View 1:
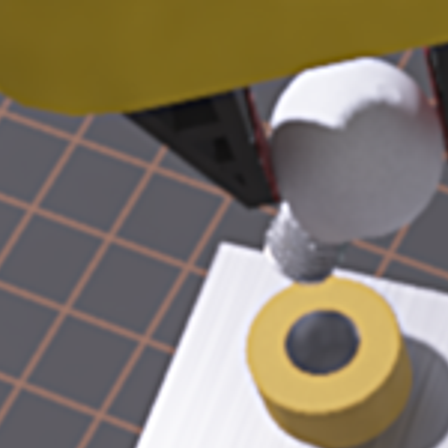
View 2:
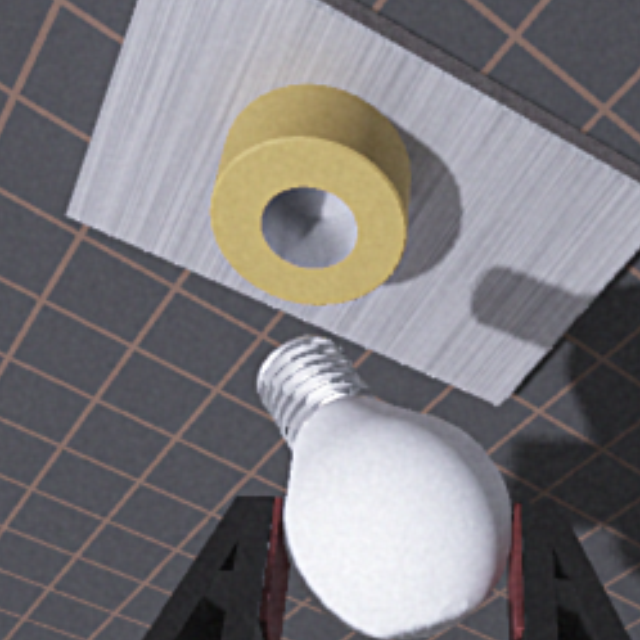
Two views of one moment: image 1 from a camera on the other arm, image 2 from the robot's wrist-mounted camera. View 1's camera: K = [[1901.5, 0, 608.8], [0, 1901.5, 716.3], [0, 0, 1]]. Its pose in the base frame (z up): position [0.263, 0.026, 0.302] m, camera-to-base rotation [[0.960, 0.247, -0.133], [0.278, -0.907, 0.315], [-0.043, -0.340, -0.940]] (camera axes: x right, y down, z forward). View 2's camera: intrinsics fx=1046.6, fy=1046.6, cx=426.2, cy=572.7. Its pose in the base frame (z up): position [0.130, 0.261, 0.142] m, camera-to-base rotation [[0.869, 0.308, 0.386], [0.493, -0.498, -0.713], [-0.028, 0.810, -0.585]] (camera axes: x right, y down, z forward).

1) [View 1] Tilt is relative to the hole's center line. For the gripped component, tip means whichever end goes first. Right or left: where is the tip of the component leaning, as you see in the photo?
left

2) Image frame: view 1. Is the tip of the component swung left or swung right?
It's swung left.

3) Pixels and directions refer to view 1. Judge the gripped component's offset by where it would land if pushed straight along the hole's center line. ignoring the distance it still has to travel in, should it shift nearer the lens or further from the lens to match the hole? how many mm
further from the lens, 1.2 mm
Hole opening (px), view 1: (322, 342)
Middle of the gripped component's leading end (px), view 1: (299, 256)
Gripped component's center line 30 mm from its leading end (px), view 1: (364, 136)
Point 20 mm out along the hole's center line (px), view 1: (299, 277)
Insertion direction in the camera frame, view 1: [0.04, 0.34, 0.94]
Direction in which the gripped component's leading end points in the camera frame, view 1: [-0.45, 0.39, 0.81]
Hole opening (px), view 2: (309, 229)
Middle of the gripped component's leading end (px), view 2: (299, 371)
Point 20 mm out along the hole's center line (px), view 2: (294, 326)
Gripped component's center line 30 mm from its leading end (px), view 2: (410, 545)
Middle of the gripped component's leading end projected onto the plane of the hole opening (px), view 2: (318, 235)
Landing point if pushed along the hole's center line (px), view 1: (330, 345)
